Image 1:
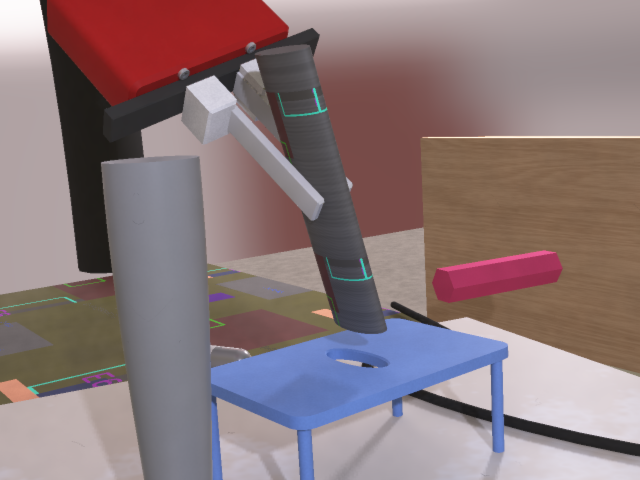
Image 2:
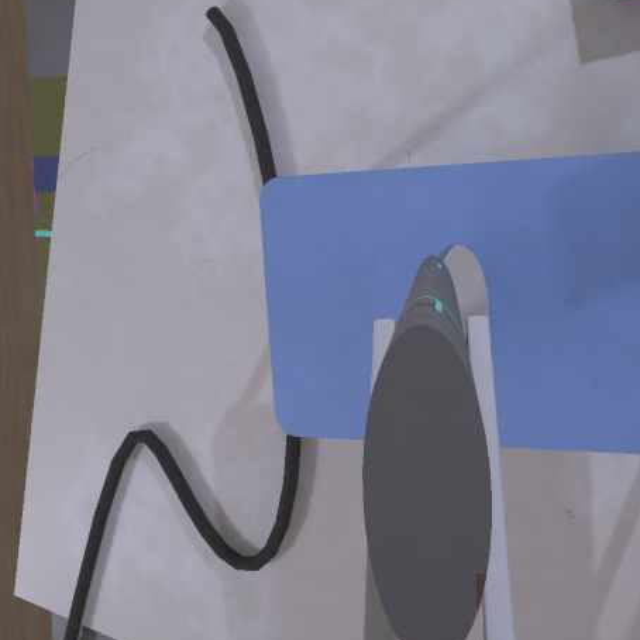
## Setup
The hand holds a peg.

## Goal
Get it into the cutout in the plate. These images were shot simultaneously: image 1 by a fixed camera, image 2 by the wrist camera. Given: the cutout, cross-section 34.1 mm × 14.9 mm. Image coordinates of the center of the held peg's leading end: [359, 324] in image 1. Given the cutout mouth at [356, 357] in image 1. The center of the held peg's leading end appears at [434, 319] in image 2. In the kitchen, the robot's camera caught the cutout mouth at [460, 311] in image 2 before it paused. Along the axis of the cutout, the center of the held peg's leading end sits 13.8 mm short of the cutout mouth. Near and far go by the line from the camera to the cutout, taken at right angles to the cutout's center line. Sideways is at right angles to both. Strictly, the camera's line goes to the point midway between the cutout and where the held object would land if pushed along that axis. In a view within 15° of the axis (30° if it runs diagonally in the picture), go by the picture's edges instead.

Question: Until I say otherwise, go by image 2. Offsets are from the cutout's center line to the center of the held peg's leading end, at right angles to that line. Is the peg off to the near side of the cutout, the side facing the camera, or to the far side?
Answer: far

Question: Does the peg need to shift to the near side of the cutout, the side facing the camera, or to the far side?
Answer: near

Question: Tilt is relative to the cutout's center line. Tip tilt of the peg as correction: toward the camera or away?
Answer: As correction, the tip should be tilted 16° toward the camera.

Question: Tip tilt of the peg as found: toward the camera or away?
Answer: As found, the tip is tilted 16° away from the camera.

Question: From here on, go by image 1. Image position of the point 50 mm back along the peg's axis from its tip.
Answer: [328, 213]

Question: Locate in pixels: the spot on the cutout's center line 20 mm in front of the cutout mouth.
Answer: [354, 310]

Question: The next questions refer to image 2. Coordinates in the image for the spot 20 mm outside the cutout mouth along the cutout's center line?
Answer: [437, 325]

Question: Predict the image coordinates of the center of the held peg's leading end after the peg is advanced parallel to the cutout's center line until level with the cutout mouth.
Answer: [450, 309]

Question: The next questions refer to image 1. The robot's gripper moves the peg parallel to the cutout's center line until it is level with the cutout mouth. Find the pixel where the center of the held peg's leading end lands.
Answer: [361, 356]

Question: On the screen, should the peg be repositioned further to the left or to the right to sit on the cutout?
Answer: It should be repositioned further to the left.
